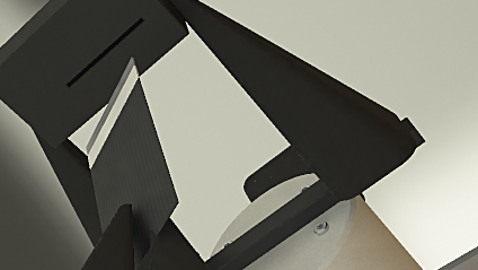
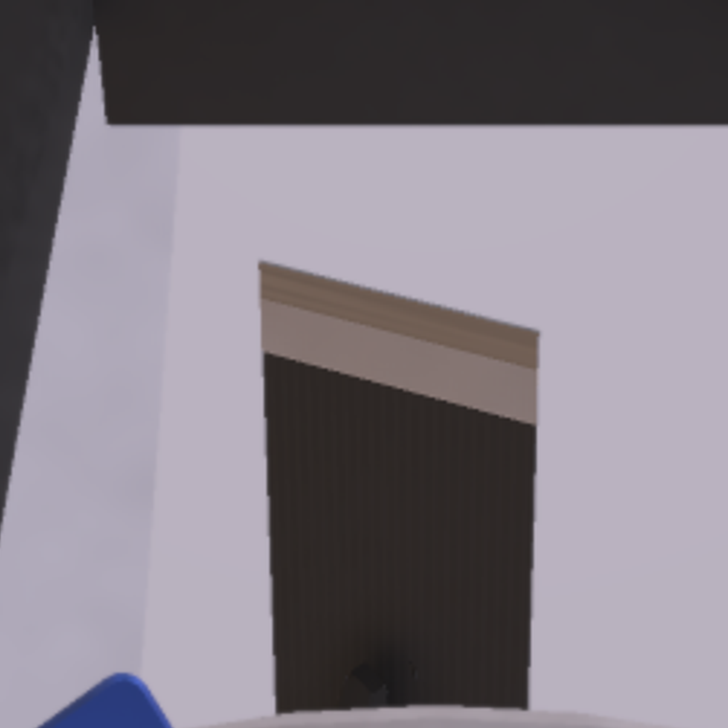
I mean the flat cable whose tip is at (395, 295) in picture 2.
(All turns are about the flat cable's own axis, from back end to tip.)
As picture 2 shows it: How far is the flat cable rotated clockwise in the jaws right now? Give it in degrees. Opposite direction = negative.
-29
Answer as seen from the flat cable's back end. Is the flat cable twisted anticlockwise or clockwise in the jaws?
Clockwise
